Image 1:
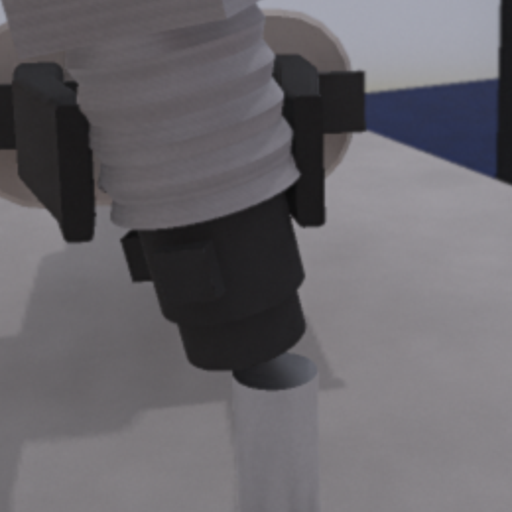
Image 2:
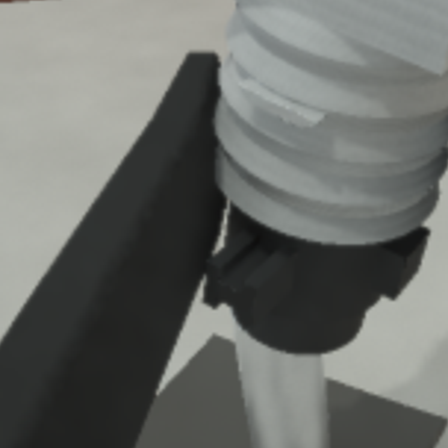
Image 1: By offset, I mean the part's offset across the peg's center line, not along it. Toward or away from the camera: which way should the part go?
Toward the camera
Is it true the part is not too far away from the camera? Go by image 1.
No
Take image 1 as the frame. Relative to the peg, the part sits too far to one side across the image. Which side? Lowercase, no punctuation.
left
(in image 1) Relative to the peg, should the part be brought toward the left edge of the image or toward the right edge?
It should be brought toward the right edge.
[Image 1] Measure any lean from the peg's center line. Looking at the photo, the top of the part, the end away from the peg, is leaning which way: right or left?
left
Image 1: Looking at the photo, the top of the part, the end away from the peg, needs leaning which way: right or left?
right
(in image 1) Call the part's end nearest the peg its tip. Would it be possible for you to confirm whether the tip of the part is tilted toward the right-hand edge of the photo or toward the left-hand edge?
It is tilted toward the right-hand edge.
